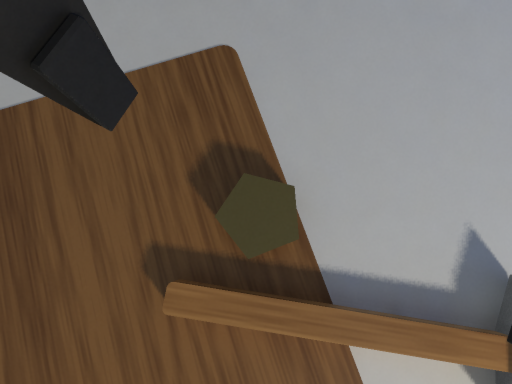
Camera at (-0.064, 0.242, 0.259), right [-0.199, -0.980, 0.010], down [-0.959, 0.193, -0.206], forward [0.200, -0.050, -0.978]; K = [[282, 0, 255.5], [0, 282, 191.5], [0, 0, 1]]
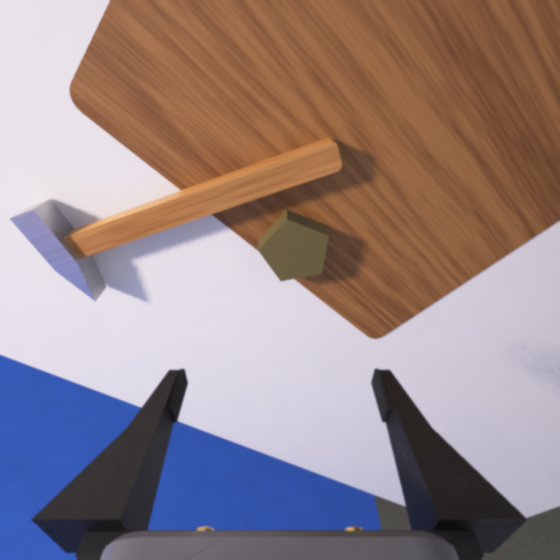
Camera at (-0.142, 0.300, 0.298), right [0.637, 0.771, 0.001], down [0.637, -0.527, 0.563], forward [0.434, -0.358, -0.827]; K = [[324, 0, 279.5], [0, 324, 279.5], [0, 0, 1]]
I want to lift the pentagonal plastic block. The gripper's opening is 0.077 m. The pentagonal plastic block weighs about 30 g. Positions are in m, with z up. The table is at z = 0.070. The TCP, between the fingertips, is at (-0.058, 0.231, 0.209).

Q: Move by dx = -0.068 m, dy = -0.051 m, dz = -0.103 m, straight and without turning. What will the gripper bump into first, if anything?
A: Nothing

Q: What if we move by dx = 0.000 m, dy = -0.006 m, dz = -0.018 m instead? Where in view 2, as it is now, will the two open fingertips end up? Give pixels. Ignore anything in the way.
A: (187, 350) and (352, 350)

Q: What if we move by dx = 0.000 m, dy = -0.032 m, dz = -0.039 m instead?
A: (164, 342) and (304, 342)

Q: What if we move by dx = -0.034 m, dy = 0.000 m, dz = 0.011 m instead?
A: (102, 350) and (328, 350)

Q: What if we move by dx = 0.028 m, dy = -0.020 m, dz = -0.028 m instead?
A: (213, 375) and (354, 375)
